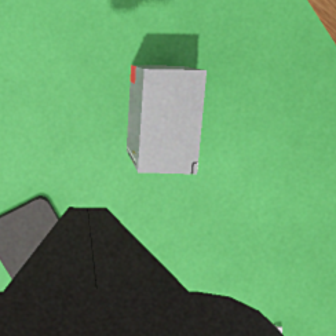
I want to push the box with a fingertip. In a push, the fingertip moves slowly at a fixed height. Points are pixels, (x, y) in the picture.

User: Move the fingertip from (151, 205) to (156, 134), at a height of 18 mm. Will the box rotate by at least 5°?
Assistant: No

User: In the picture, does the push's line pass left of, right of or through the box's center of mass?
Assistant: Through it

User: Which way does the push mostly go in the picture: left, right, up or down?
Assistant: up
